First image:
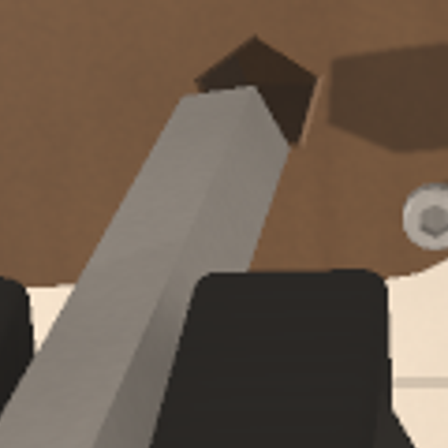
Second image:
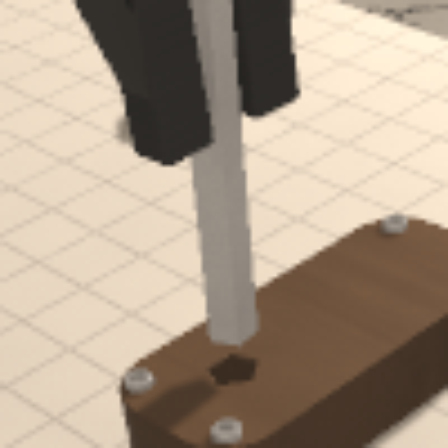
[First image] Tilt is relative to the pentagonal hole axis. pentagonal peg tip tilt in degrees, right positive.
2
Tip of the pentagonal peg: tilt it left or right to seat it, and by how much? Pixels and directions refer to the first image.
Left by 2°
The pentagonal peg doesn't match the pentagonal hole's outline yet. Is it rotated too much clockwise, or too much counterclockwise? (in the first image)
It's rotated too much clockwise.
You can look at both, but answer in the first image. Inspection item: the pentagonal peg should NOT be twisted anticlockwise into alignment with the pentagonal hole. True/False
False
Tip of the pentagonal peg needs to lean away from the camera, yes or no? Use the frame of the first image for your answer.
No
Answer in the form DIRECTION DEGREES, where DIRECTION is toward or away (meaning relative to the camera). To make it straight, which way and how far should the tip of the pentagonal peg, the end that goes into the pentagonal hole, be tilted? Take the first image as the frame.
toward 2
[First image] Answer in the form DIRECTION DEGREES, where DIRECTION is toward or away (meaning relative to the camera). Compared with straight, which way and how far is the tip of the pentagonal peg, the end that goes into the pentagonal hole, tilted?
away 2
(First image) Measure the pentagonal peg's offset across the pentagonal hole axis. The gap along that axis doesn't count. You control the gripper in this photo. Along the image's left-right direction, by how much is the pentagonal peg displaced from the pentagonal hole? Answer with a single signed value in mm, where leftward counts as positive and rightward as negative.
+1.3 mm
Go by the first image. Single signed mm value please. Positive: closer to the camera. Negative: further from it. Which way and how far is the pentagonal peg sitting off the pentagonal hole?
-1.2
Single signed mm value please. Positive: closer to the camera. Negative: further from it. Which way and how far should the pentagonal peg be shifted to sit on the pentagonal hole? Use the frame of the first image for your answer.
1.2
